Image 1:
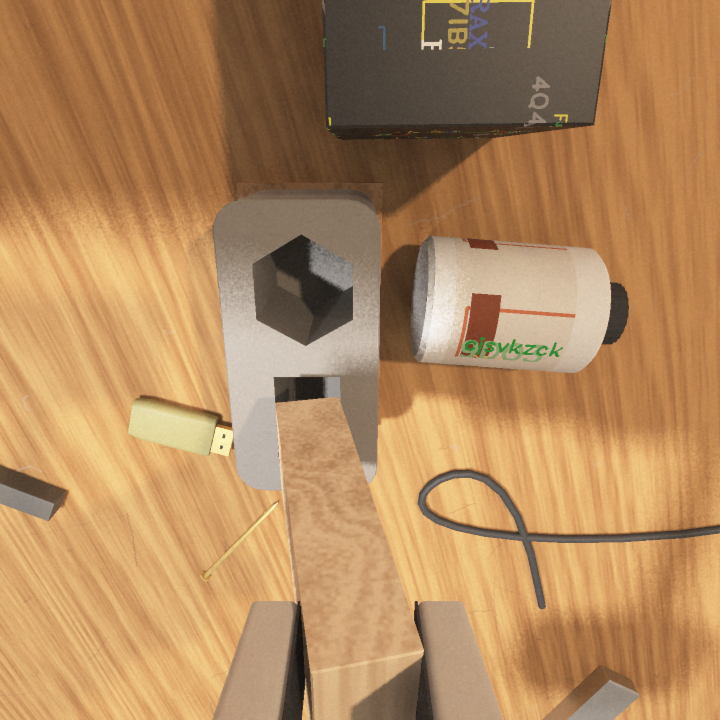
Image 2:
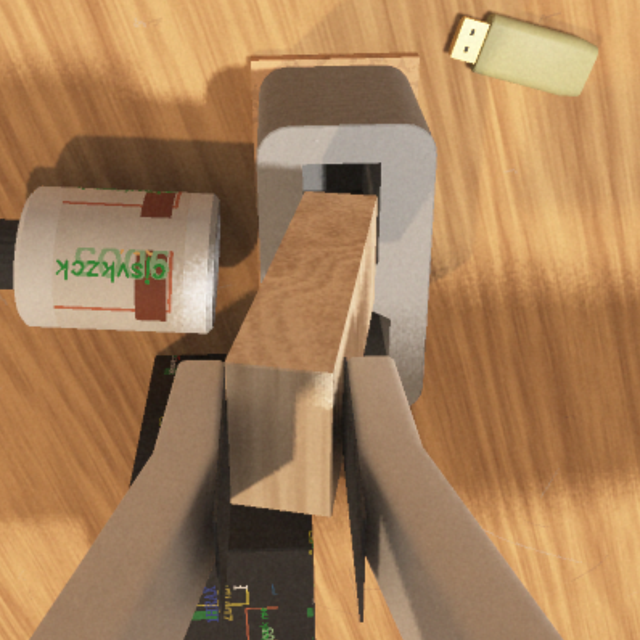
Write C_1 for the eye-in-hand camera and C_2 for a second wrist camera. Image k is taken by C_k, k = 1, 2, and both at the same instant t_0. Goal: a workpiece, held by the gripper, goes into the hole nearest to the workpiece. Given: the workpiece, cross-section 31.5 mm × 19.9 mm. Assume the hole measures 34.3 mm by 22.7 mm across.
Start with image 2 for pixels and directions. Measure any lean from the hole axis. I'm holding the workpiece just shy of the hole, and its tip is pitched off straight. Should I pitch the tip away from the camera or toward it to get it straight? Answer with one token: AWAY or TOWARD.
TOWARD
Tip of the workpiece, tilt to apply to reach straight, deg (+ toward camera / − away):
8°
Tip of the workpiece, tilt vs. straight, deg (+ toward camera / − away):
-8°
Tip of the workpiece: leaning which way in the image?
Right
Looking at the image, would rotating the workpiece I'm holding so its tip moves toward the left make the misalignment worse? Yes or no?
No
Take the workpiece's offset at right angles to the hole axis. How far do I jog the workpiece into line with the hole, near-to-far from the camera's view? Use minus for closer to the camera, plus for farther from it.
-1 mm
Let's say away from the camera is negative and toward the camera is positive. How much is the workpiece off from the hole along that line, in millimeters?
-1 mm
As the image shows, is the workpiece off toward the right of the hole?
No
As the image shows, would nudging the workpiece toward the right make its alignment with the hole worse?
No
